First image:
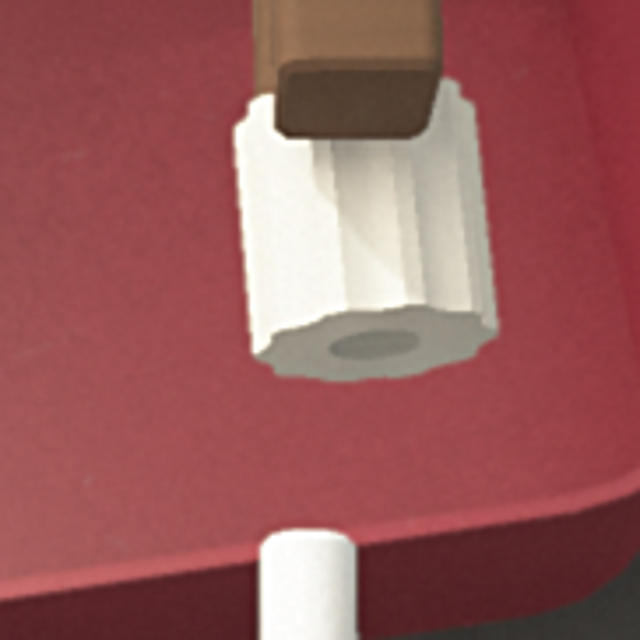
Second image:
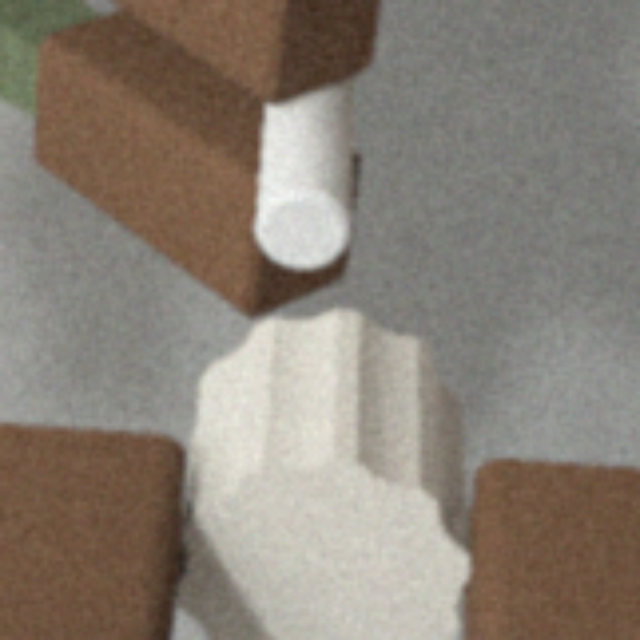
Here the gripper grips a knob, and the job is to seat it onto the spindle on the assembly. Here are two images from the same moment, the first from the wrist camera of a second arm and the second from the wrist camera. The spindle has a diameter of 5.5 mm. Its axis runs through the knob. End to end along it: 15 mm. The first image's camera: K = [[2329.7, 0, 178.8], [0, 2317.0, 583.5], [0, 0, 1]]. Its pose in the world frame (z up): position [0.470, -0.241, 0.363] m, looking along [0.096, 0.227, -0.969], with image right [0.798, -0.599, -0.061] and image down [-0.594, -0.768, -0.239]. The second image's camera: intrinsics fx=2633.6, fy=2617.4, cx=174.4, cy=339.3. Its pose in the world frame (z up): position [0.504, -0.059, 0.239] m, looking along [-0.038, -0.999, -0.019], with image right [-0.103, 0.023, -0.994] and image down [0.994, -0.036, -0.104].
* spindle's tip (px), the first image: (307, 540)
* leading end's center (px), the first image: (375, 345)
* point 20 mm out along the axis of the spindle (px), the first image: (302, 224)
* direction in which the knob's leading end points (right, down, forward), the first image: [0.07, 0.97, -0.21]
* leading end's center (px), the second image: (328, 425)
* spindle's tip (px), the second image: (303, 232)
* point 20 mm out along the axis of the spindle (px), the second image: (292, 434)
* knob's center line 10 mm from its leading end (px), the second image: (324, 527)
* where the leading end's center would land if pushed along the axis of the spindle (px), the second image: (332, 298)
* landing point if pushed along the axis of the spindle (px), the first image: (380, 548)
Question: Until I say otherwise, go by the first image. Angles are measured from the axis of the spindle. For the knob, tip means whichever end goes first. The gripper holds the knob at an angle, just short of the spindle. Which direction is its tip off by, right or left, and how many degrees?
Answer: Right, 4 degrees
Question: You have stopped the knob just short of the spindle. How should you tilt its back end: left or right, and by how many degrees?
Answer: Right, 4°
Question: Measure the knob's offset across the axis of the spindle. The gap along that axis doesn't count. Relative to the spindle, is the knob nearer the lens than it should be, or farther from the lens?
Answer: Farther
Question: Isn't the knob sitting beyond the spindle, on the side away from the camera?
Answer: Yes
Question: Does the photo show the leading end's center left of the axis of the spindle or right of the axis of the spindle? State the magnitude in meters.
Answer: right, 0.0043 m
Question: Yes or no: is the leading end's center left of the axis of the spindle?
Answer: no
